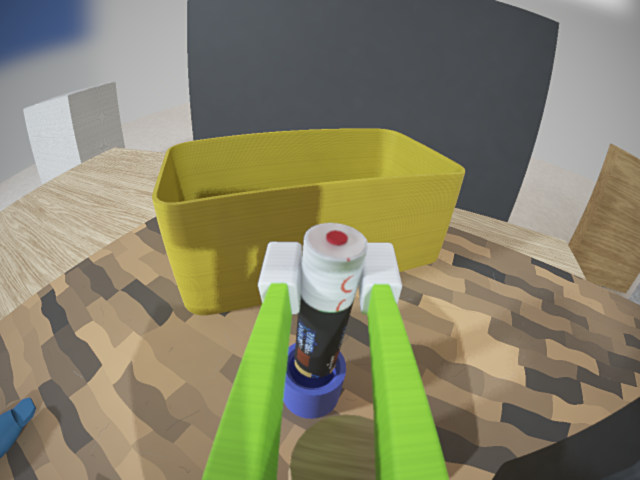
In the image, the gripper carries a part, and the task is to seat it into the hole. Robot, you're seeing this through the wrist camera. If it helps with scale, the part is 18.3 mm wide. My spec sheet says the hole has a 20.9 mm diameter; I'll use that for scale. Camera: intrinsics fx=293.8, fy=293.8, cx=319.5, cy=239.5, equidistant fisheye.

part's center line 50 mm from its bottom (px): (330,278)
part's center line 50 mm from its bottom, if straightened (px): (322,277)

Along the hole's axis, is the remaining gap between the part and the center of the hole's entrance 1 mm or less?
yes
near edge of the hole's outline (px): (311,386)
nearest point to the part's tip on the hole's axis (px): (313,364)

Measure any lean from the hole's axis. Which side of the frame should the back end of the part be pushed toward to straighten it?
Left
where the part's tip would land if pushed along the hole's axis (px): (315,361)
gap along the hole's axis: 1 mm

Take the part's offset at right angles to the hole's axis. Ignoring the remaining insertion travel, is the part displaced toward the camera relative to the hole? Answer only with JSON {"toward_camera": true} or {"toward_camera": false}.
{"toward_camera": false}

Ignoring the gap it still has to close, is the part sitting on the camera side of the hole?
No
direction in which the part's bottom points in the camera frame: [-0.11, 0.81, 0.58]
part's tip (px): (315,360)
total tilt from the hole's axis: 2.8°
